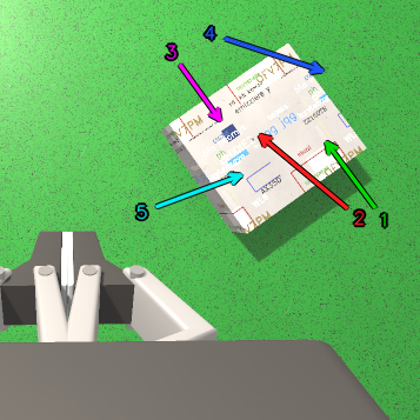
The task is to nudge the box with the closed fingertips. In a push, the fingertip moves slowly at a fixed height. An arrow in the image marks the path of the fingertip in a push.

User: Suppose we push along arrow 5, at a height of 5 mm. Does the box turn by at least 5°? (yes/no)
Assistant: yes
